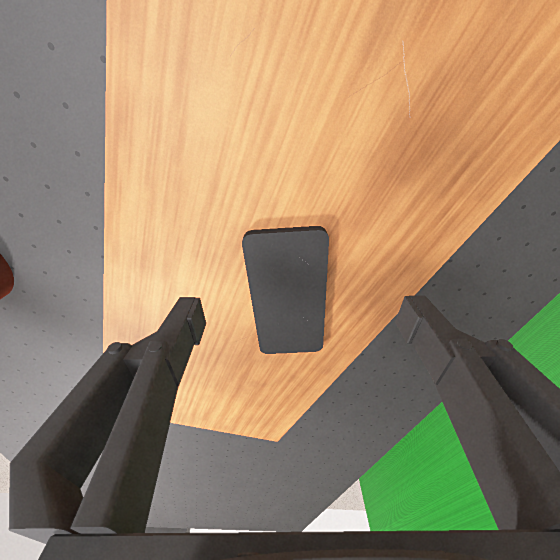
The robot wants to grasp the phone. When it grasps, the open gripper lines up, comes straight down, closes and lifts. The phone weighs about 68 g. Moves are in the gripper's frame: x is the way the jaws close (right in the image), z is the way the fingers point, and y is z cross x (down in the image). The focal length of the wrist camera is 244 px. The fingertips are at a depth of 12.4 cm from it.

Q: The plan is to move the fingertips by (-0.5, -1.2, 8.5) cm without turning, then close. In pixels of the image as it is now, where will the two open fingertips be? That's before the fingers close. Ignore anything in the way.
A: (222, 224) and (352, 223)

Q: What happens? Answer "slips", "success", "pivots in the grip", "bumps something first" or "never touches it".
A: slips

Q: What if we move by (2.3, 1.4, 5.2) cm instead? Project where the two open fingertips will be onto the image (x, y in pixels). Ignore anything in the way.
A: (257, 275) and (396, 274)

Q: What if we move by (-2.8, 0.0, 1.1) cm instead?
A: (157, 296) and (339, 295)

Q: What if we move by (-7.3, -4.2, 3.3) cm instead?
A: (63, 208) and (254, 207)
